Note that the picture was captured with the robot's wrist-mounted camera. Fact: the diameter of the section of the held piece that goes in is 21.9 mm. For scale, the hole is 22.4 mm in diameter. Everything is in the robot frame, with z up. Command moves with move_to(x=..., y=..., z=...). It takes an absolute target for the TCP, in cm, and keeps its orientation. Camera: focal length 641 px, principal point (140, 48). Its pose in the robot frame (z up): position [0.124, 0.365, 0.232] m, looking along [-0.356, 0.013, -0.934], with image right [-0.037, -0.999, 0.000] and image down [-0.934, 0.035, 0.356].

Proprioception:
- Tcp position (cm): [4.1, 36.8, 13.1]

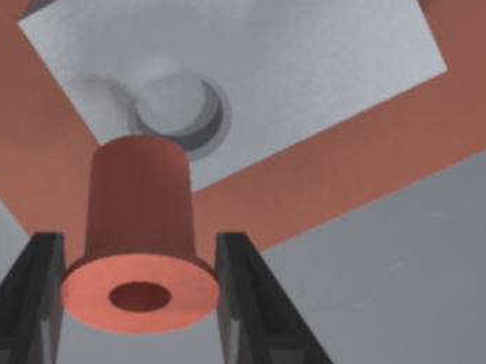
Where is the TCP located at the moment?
[4.1, 36.8, 13.1]
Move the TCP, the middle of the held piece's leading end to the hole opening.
move_to(x=4.2, y=35.8, z=11.0)
